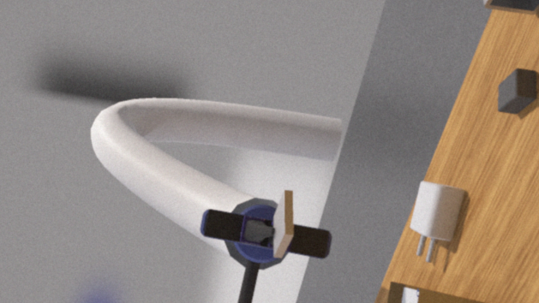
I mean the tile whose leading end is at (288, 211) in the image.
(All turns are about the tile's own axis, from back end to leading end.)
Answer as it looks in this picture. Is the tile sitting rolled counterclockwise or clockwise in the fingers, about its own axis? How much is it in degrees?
7° counterclockwise
